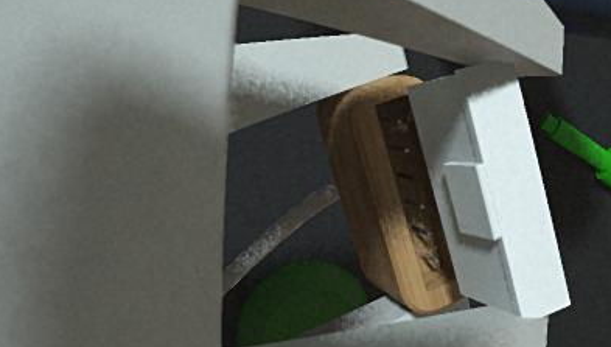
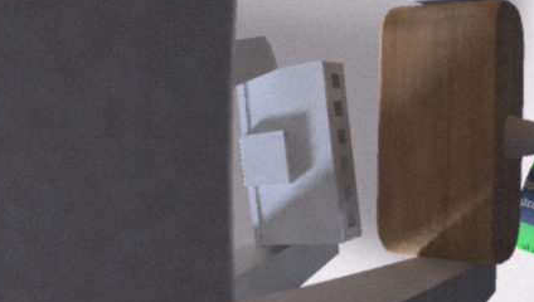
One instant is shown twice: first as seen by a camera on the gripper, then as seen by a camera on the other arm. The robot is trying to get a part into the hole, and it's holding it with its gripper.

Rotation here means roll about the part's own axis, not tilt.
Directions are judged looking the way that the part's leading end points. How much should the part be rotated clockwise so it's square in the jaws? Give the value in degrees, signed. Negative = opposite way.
+20
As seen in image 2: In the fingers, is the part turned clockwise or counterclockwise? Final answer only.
clockwise
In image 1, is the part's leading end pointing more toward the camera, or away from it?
away
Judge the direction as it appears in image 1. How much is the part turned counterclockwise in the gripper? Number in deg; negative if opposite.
+20
